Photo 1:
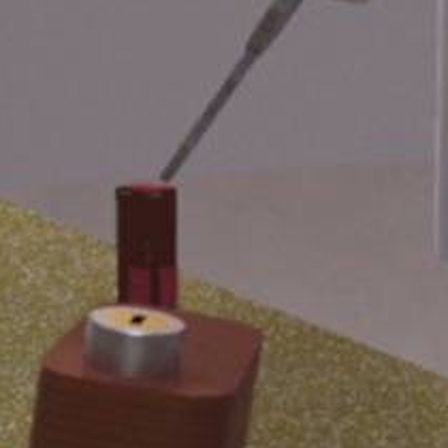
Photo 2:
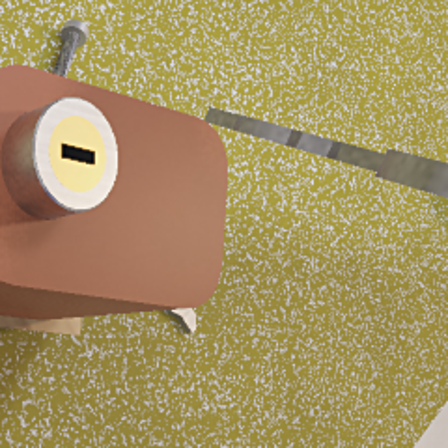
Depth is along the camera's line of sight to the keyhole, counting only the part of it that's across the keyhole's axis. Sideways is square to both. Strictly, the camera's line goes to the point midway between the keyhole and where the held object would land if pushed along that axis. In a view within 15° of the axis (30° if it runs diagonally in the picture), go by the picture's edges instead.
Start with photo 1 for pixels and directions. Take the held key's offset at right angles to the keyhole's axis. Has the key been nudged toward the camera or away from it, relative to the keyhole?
Toward it
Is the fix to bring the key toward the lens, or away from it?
Away from the lens, 0.9 mm.
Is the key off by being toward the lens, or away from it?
Toward the lens, 0.9 mm.
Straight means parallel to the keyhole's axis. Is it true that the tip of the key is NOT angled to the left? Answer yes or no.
no
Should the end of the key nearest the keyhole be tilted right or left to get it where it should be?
right
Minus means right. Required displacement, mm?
1.0 mm
